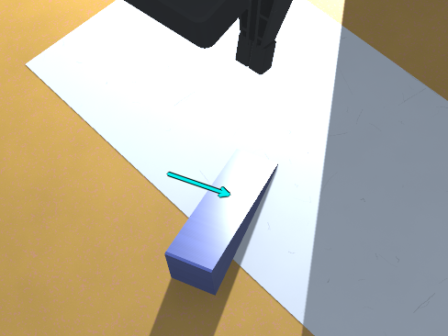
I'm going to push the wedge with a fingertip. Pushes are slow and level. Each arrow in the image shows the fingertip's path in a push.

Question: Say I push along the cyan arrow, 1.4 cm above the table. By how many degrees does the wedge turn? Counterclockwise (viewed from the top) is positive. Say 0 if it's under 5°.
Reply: -24

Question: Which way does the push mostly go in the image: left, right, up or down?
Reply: right
